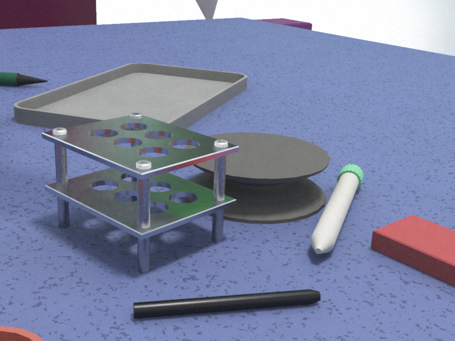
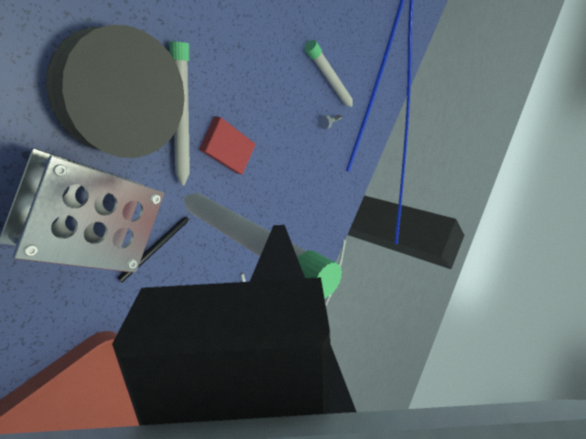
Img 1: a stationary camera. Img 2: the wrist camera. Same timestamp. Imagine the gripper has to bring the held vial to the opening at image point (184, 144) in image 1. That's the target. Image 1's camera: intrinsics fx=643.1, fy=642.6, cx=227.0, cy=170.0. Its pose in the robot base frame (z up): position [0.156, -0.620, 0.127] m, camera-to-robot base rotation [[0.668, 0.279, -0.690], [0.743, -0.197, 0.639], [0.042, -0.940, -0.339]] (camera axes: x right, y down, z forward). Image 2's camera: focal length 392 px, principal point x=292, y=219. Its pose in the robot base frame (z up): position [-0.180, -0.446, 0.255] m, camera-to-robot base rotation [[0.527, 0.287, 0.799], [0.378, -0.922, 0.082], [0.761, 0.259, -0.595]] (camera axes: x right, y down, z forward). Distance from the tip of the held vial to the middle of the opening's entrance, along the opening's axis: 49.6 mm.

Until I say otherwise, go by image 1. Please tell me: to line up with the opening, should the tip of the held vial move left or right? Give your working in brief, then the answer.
Leading end at x=209, y=20, opening at x=184, y=144
Gap along the axis ≈ 49.6 mm
Pushed straight in, it lands at x=205, y=133
Its miss has a component of 21.1 px right
Scale that way ≈ 2.3 px/mm
Offset = 21.1 / 2.3 = 9.2 mm
Answer: Left

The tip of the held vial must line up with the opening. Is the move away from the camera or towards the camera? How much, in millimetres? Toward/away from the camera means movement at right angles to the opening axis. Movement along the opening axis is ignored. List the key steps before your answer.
Image 1: leading end at x=209, y=20, opening at x=184, y=144
Image 2: leading end at x=186, y=197, opening at x=133, y=211
Let g be the gap along the axis, d the offset away from image 1's camera, and s the offset to the right in image 1
s ≈ 9.2 mm
In image 1 it looks 52.4 mm out along the axis: 0.95 g + 0.3 d - 0.01 s = 52.4
In image 2 it looks 19.0 mm out along the axis: 0.54 g - 0.7 d + 0.48 s = 19.0
Solving: g = 49.7 mm, d = 17.5 mm
Answer: 17.5 mm towards

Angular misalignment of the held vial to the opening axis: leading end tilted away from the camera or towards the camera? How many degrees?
1 degree towards

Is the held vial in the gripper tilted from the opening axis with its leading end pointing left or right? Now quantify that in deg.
8 degrees right

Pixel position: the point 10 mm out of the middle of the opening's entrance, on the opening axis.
x=184, y=121

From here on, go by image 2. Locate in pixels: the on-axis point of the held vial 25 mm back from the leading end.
x=211, y=212

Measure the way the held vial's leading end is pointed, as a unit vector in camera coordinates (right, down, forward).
[-0.66, -0.31, 0.69]

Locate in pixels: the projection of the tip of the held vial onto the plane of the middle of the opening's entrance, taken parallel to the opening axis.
x=134, y=178
